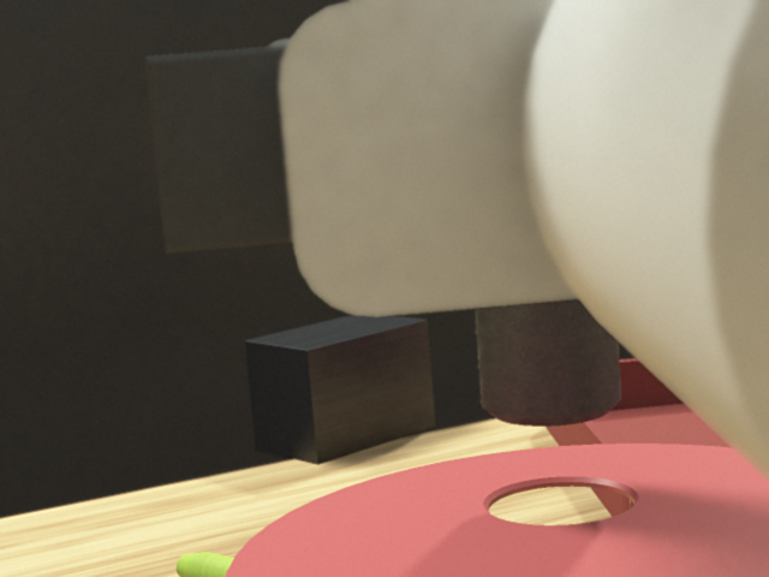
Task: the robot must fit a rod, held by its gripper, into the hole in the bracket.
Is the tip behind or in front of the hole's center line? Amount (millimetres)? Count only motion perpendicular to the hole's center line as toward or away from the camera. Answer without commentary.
Behind, 1.2 mm
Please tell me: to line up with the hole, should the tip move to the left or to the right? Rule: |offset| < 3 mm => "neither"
neither
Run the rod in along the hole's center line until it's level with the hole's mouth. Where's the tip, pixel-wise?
(557, 497)
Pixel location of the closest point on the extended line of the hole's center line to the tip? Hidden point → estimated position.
(554, 412)
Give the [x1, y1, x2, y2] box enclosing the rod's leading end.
[493, 396, 610, 426]
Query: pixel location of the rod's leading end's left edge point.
(493, 413)
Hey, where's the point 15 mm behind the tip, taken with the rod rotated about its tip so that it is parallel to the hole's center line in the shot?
(546, 330)
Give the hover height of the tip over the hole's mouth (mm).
16.4 mm
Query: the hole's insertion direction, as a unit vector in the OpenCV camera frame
[0.08, 0.98, 0.16]
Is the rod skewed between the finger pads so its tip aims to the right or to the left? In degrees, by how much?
0°
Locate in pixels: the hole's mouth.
(560, 499)
